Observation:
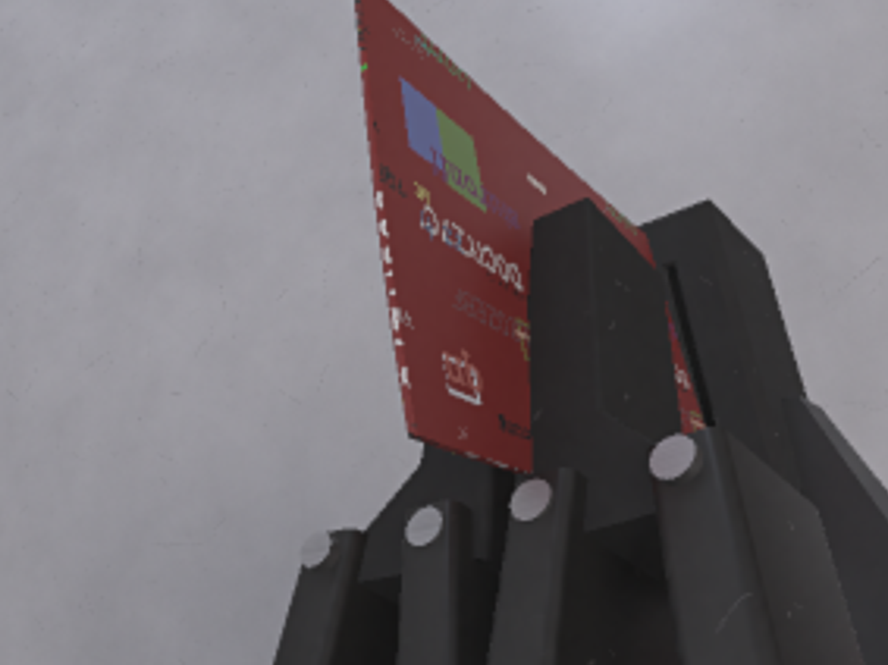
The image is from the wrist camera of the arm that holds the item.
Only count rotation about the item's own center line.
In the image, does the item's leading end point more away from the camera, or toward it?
away

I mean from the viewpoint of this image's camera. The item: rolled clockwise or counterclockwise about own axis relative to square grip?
counterclockwise

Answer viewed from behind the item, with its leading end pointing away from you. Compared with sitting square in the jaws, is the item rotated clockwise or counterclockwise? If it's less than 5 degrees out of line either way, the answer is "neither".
neither
